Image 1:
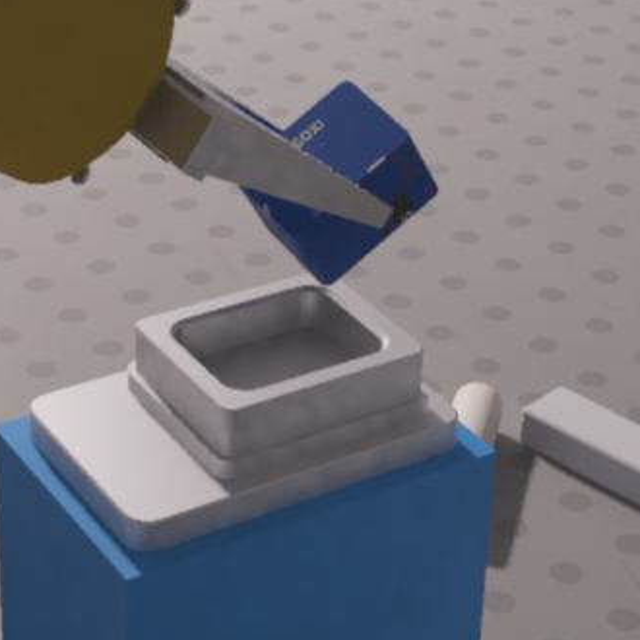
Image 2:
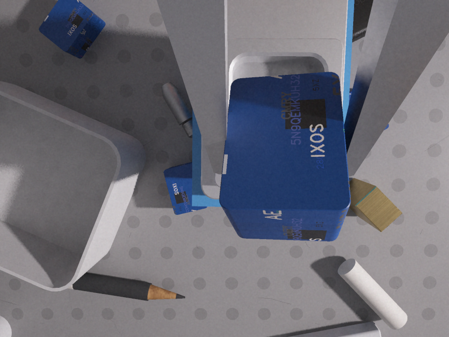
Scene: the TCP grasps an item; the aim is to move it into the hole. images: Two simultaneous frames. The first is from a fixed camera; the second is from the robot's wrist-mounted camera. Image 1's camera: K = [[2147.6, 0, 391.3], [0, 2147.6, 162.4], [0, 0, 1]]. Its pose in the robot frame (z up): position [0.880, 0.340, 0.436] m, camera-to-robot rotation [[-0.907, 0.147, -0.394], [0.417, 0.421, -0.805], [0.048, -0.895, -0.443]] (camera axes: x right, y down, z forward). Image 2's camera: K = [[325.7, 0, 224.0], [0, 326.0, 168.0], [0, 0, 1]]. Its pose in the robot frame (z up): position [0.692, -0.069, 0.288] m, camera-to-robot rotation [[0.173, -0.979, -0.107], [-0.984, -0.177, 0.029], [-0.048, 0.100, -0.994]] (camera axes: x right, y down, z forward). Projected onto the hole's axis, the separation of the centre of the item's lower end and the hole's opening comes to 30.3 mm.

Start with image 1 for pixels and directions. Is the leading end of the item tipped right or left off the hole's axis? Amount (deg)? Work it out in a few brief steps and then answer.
Leading end at (352, 209)
20 mm back along its center line: (325, 164)
If it were straight, that would be at (356, 136)
The difference has a component of 30.1 px left
At about 4.15 px/mm, that's 30.1 / 4.15 = 7.3 mm
Its back end leans asin(7.3 / 20) = 21° that way, so its leading end points right
So: Right, 21 degrees

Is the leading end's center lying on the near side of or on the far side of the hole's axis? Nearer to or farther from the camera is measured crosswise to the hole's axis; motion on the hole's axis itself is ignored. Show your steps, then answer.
Leading end at (352, 209), hole at (279, 335)
Gap along the axis ≈ 30.3 mm
Pushed straight in, it lands at (348, 315)
Its miss has a component of 22.4 px to the far side
Scale that way ≈ 2.05 px/mm
Offset = 22.4 / 2.05 = 10.9 mm
So: Far side

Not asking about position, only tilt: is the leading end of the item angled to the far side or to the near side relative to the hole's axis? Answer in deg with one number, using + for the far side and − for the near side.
28
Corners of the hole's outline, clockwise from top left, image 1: (165, 326), (318, 283), (393, 344), (236, 393)
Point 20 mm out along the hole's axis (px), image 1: (281, 265)
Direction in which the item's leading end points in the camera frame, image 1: [0.32, 0.56, 0.77]
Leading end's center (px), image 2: (286, 178)
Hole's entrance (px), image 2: (277, 115)
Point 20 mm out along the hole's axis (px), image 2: (284, 111)
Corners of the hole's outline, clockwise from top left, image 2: (232, 55), (326, 55), (320, 174), (230, 172)
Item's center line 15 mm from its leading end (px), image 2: (284, 153)
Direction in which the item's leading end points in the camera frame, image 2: [0.20, 0.46, 0.87]
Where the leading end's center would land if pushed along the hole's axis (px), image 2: (275, 168)
